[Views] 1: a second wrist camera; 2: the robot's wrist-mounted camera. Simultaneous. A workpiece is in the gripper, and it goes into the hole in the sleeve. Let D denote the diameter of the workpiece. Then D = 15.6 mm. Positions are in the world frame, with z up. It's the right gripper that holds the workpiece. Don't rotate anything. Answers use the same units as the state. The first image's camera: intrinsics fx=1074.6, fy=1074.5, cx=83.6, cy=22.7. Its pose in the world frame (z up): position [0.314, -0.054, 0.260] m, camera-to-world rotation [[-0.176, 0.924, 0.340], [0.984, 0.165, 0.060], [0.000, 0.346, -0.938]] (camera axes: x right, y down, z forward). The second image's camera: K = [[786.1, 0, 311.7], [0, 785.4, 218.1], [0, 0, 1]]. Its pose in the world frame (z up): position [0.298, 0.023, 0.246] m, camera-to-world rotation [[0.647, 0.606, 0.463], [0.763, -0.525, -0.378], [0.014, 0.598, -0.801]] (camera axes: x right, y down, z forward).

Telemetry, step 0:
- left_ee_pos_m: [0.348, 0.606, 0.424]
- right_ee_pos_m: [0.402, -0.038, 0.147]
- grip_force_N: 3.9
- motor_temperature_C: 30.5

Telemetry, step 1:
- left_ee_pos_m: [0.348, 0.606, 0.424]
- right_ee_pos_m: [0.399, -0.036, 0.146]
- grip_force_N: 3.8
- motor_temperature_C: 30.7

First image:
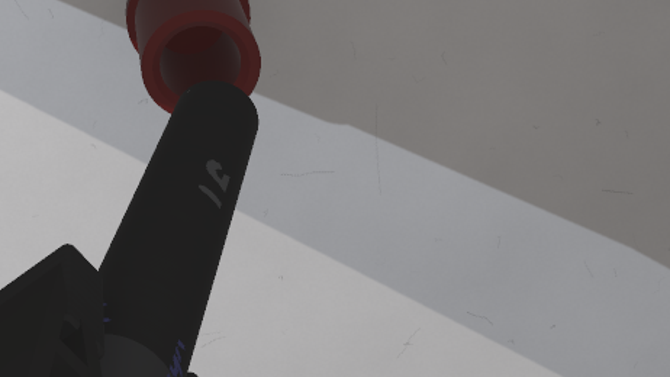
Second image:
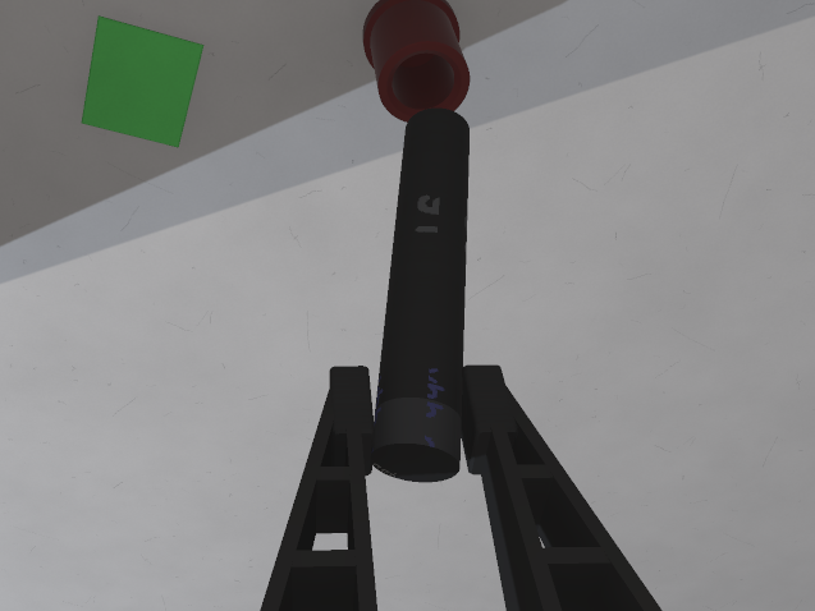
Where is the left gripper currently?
[0.348, 0.606, 0.424]
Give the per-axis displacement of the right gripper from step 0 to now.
[-0.003, 0.002, -0.001]
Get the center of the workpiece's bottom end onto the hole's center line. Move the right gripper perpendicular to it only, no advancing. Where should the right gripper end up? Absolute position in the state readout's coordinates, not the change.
[0.399, -0.036, 0.146]
